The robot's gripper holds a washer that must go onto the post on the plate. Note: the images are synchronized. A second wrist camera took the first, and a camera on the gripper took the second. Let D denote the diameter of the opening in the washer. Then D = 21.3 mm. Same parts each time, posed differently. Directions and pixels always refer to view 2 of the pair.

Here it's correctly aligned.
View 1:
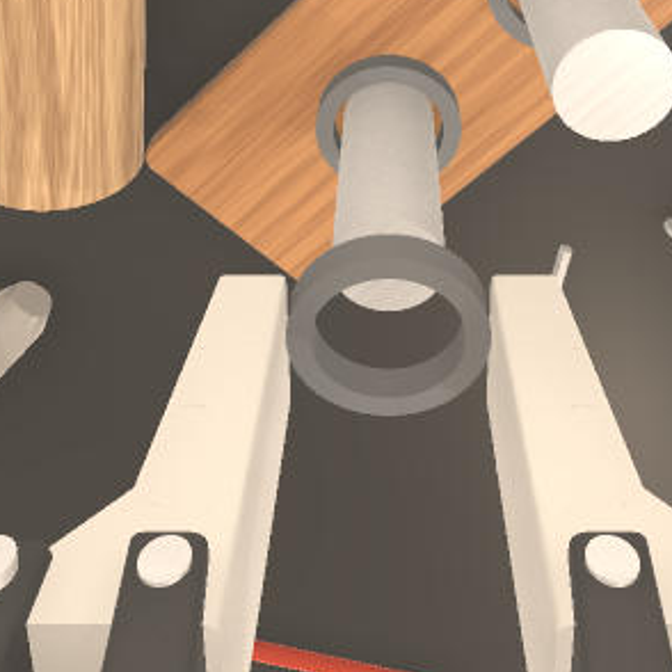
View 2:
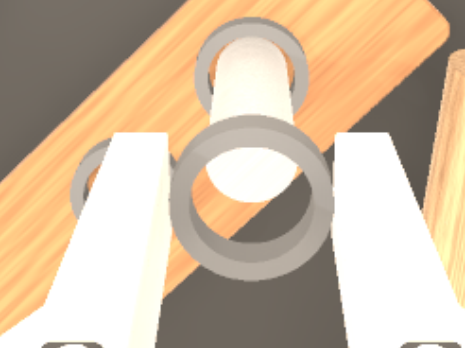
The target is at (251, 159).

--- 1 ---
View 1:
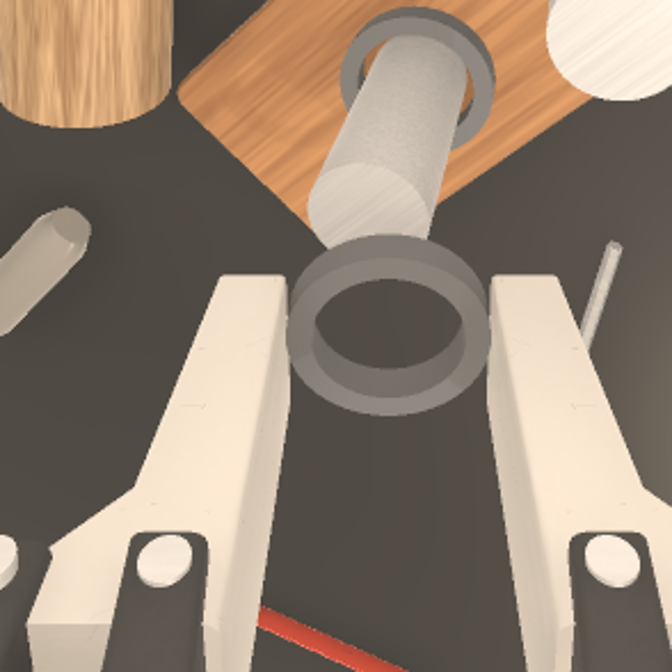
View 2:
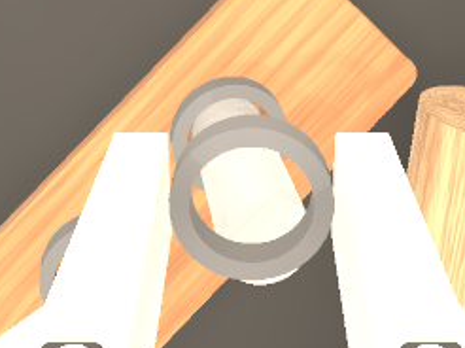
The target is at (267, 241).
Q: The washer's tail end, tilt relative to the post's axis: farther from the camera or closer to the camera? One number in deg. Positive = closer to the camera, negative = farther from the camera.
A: 4

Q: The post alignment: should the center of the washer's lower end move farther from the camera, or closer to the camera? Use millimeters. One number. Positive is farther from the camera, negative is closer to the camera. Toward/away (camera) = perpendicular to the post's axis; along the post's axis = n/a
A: 13.8

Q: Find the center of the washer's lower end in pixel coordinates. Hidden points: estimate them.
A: (251, 188)

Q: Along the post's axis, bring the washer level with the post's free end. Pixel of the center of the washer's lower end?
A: (247, 177)

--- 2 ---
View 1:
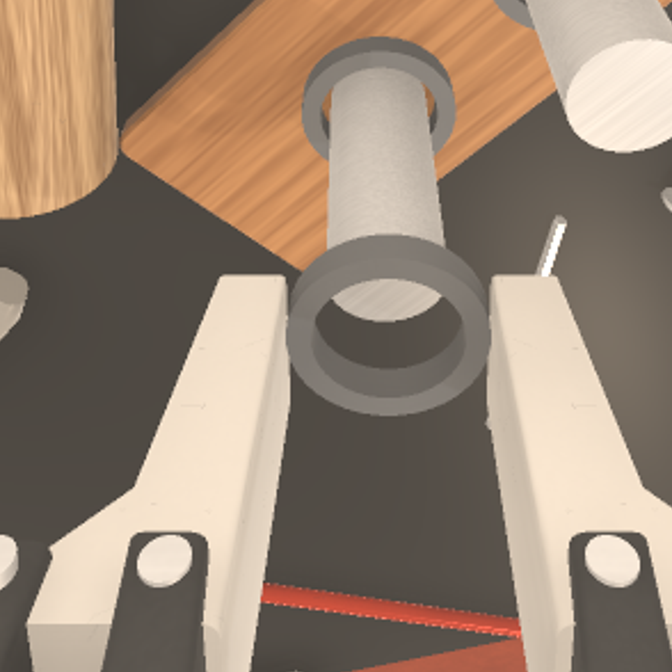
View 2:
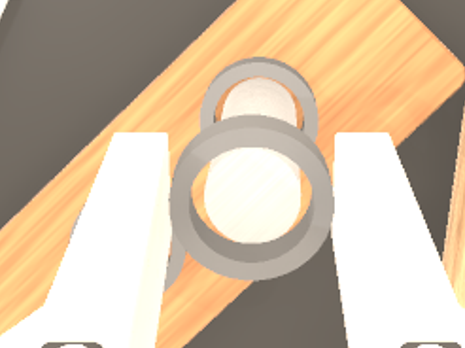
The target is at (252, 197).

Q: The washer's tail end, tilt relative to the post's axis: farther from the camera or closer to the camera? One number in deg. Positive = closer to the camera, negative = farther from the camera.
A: -6

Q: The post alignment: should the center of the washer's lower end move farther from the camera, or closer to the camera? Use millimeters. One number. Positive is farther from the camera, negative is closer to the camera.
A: 3.1

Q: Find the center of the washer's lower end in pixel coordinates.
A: (251, 188)

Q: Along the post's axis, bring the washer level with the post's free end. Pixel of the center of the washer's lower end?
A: (252, 180)

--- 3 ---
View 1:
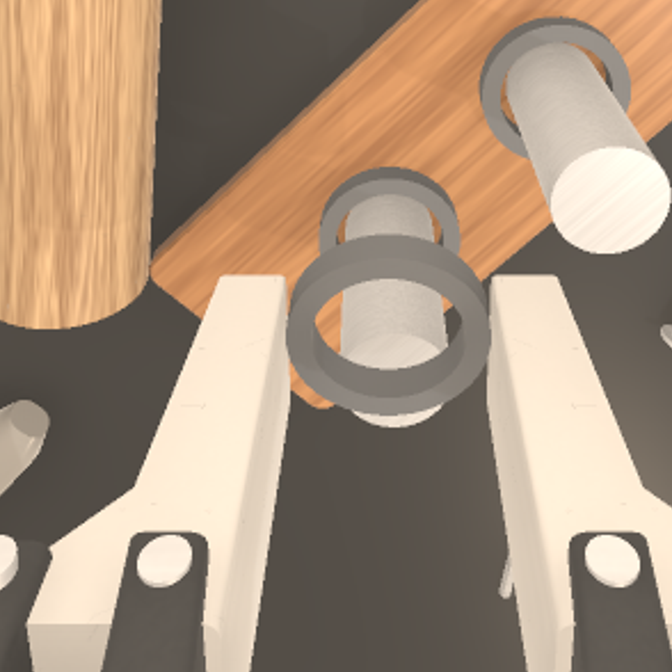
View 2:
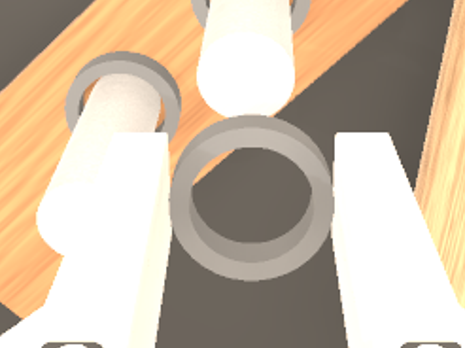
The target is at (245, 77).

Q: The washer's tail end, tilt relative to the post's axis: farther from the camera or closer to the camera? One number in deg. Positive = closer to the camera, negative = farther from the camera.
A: 6

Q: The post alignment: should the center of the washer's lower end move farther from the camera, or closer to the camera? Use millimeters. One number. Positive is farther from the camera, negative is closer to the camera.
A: -17.8

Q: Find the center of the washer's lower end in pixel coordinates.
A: (251, 188)

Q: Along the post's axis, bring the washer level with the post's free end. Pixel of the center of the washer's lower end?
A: (252, 164)

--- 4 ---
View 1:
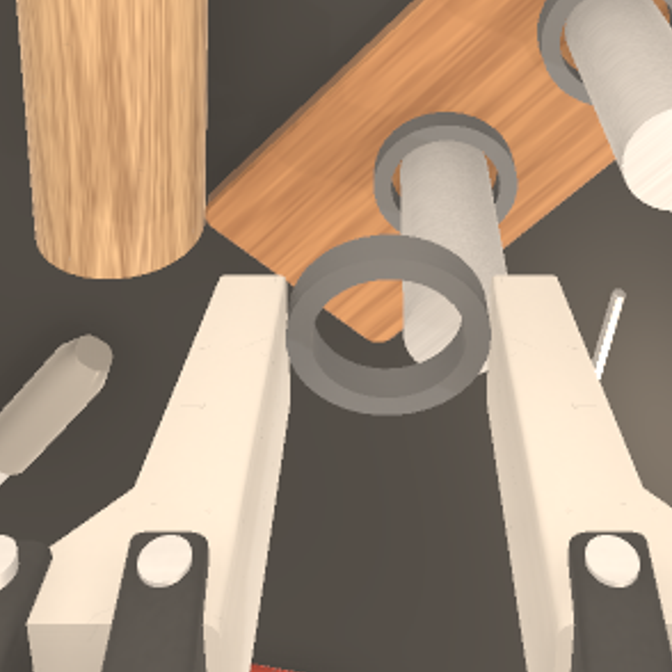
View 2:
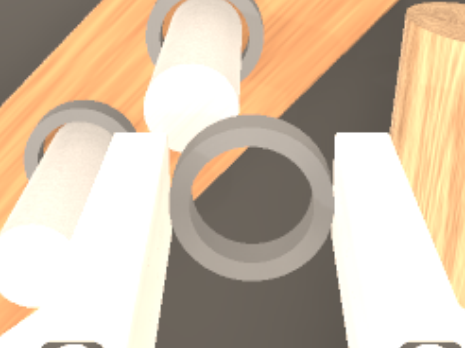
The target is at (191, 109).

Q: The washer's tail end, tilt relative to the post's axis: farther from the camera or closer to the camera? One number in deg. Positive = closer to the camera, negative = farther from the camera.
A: 0

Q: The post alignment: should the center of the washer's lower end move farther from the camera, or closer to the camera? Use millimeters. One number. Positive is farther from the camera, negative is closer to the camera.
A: -10.3

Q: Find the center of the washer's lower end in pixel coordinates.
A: (251, 188)

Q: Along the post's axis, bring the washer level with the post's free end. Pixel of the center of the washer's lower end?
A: (251, 166)
